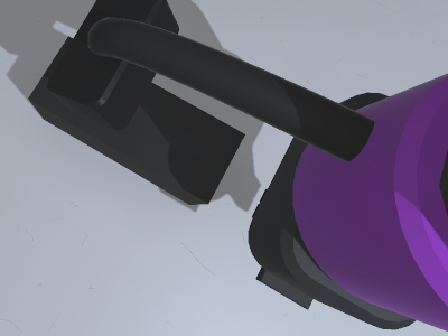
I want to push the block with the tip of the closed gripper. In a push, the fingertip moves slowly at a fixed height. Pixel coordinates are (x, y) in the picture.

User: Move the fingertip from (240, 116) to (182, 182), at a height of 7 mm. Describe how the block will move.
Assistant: It slides, and turns clockwise by about 40° (seen from above).
